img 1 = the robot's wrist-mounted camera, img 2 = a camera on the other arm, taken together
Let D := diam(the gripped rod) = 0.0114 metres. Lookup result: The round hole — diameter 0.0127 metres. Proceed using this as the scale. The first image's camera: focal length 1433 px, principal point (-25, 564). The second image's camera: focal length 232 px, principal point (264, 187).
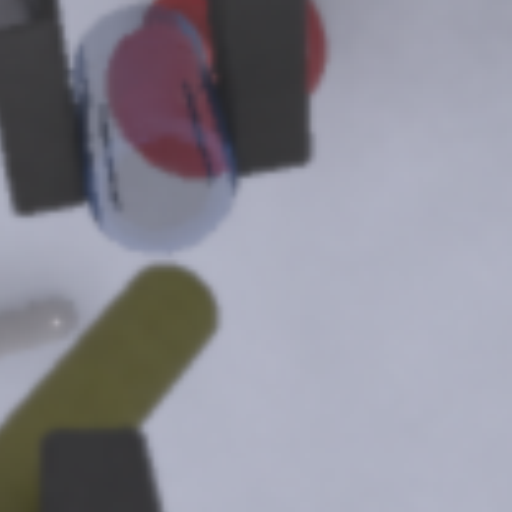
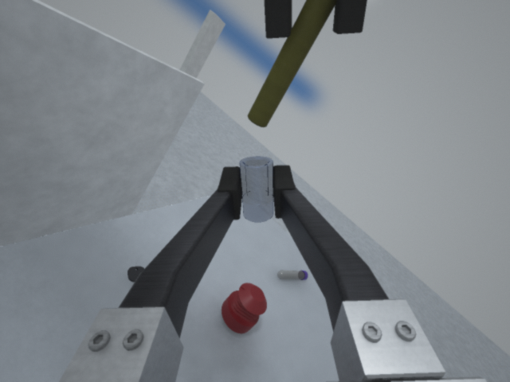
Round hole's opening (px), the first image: (162, 190)
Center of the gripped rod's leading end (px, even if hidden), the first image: (176, 303)
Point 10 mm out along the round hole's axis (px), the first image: (171, 232)
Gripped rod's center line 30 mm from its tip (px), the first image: (52, 450)
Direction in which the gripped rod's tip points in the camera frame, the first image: [0.51, -0.61, 0.61]
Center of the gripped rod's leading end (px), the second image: (256, 122)
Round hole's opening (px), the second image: (256, 161)
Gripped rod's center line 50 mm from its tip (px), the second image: (311, 19)
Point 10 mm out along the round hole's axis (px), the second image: (255, 143)
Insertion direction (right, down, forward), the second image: [0.02, 0.90, 0.44]
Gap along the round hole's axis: 20.4 mm
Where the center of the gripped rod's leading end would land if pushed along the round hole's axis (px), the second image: (257, 159)
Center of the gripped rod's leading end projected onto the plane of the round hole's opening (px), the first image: (159, 212)

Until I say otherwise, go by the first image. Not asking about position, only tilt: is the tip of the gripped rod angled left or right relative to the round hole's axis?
Right

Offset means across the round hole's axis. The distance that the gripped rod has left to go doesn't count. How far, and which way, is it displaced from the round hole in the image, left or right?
1.0 mm left

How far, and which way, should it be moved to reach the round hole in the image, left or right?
1.0 mm right

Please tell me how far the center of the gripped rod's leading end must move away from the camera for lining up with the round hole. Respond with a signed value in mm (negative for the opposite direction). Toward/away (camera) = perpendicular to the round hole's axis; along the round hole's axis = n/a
-2.9

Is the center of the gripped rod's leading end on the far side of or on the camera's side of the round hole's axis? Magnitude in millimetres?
Far side, 2.9 mm

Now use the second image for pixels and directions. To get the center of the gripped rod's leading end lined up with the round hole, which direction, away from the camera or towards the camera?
Towards

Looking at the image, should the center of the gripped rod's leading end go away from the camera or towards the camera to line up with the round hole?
Towards
